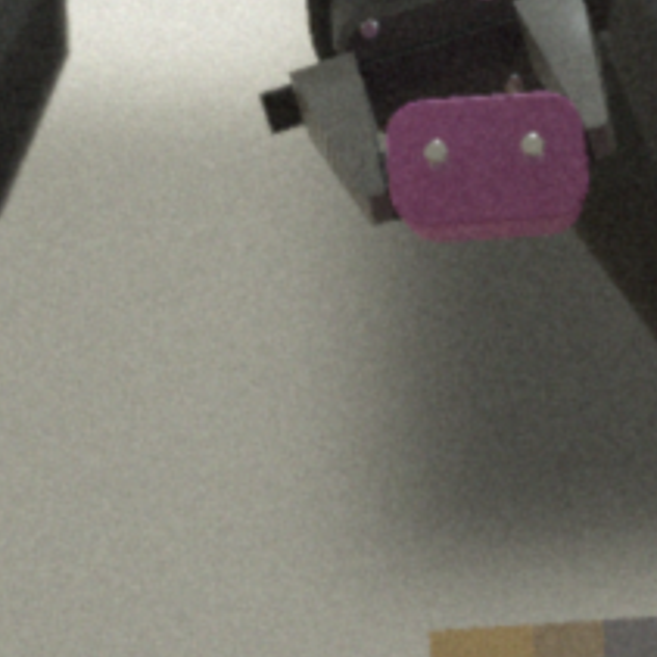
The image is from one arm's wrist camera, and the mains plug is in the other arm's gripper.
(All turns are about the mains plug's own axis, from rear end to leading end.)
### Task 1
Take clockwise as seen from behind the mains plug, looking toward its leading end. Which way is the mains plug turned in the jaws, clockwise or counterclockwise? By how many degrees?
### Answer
13° counterclockwise
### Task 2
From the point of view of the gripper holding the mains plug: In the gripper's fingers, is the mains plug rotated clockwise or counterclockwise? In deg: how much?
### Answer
13° counterclockwise
